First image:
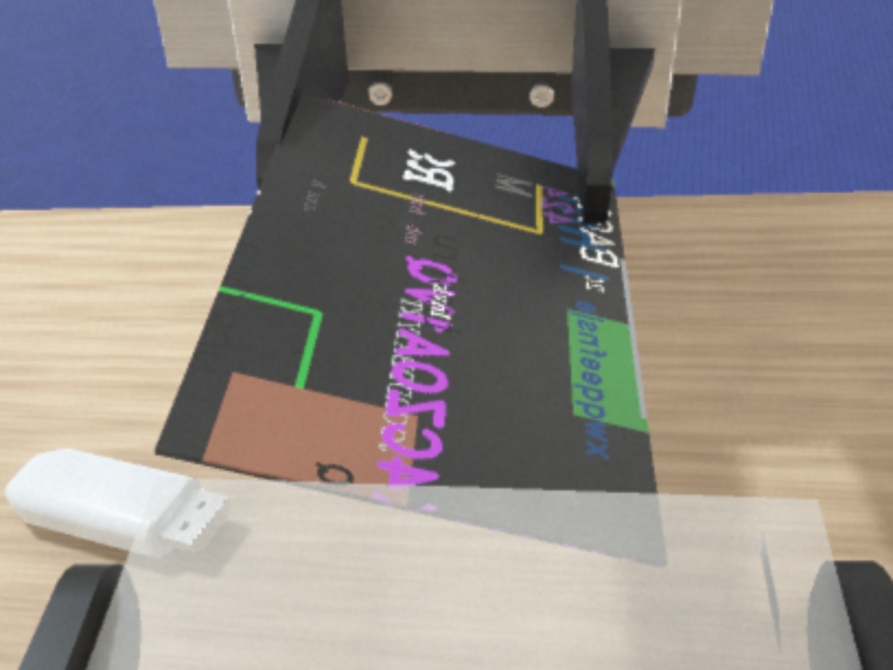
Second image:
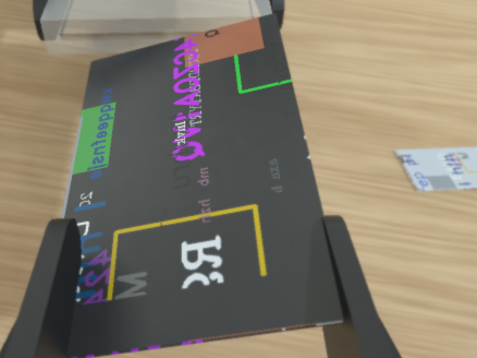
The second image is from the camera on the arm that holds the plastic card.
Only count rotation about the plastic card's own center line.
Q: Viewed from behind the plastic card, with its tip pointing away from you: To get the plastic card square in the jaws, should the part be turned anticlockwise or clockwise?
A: clockwise

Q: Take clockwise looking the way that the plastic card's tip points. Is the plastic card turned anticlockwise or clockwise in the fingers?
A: anticlockwise

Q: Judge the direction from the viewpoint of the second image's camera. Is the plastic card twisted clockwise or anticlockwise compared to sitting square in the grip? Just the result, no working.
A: anticlockwise
